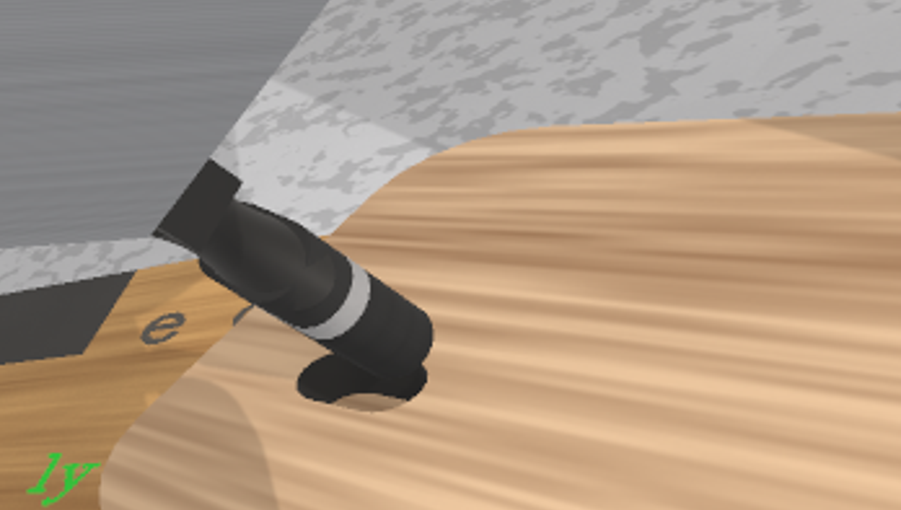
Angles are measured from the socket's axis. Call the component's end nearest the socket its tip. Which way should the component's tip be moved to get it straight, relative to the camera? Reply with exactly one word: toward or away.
toward

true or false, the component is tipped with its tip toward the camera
false

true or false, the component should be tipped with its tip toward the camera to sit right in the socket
true

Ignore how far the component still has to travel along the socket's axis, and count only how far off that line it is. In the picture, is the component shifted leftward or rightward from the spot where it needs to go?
It's shifted rightward.

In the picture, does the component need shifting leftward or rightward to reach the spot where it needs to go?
It needs shifting leftward.

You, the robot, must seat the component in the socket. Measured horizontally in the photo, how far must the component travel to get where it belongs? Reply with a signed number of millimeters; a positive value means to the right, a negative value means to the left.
-4 mm

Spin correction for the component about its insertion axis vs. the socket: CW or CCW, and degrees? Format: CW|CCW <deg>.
CCW 15

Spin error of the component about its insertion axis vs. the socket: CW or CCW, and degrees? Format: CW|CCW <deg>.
CW 15

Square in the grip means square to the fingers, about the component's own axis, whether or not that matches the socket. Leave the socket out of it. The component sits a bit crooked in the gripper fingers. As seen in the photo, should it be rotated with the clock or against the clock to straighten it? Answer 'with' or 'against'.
with

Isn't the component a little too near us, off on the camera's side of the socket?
Yes

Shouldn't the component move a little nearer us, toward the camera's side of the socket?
No

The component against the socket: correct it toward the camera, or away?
away

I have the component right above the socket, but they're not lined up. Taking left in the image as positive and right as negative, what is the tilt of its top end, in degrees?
23°
